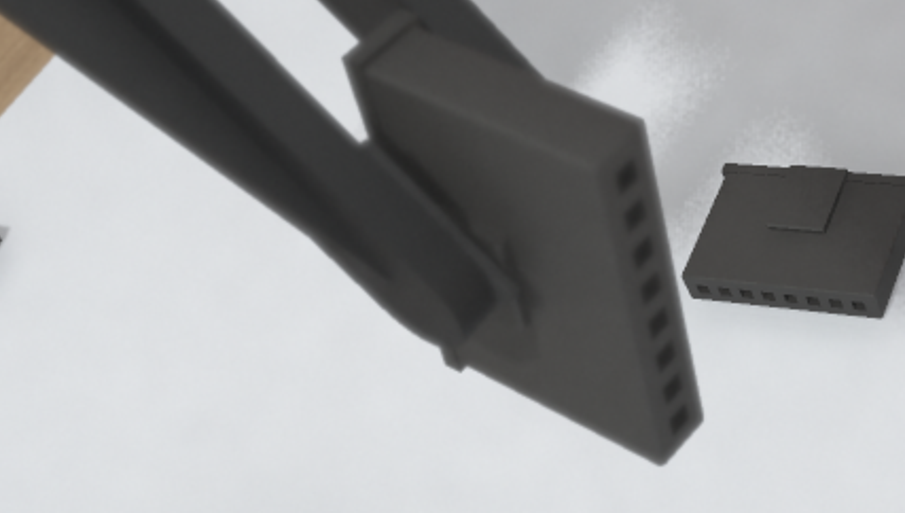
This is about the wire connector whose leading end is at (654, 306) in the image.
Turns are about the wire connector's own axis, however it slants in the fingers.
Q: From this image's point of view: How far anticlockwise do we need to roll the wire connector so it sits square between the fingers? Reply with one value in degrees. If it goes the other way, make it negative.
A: 5.6

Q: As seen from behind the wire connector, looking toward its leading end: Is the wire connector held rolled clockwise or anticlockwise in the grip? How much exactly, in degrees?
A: anticlockwise, 5.6 degrees
